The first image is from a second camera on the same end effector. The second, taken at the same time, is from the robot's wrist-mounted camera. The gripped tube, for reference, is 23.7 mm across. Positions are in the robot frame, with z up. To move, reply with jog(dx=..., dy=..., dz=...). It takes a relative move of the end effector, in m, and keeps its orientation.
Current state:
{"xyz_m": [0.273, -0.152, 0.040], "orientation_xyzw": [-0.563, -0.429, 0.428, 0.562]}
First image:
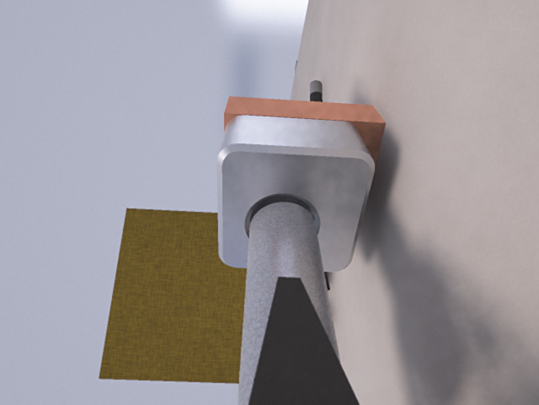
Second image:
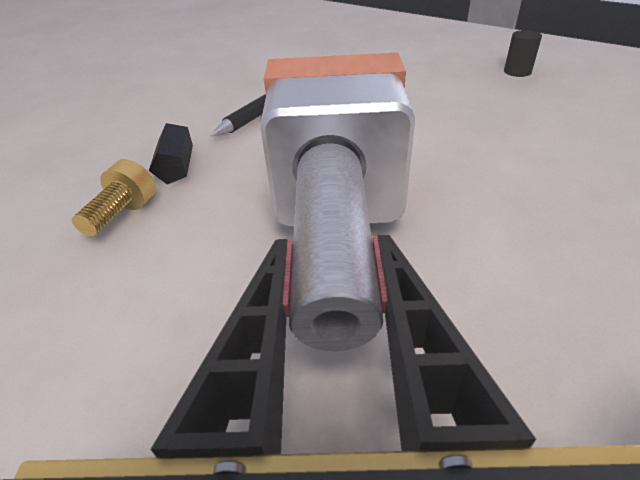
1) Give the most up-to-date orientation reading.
[-0.563, -0.429, 0.428, 0.562]
